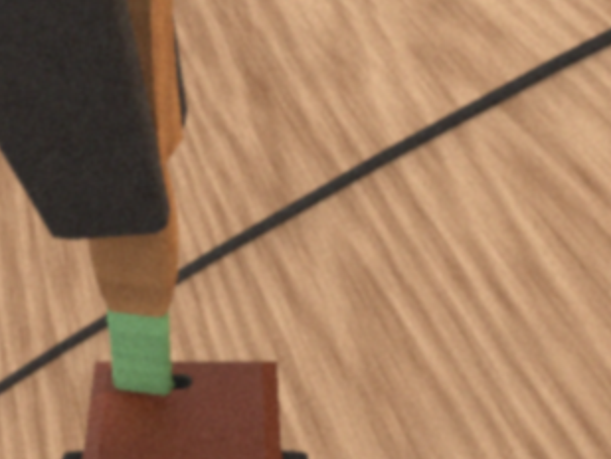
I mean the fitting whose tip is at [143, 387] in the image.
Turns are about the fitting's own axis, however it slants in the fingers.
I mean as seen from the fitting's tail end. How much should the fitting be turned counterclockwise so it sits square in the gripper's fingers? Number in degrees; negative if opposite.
8

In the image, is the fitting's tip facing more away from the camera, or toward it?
away
